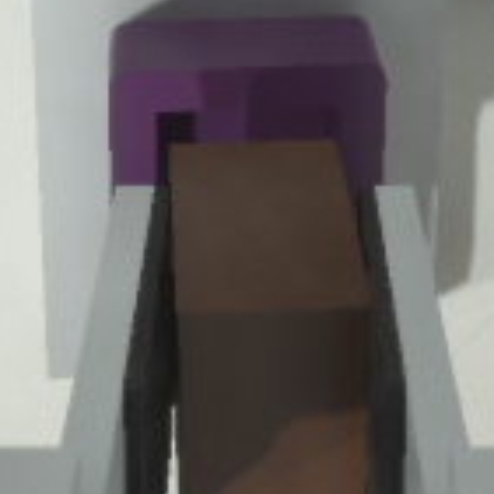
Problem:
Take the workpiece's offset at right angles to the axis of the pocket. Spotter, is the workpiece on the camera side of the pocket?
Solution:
Yes
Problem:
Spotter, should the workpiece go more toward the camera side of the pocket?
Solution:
No
